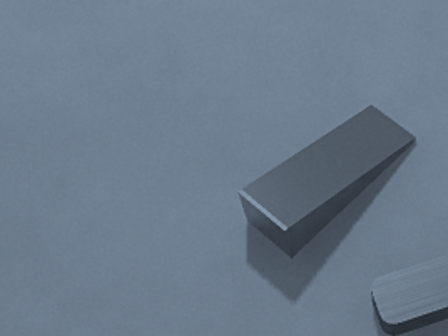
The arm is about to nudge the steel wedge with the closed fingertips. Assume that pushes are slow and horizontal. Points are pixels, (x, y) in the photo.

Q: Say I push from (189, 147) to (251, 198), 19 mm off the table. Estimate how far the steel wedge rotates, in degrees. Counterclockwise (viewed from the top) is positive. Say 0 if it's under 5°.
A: 8
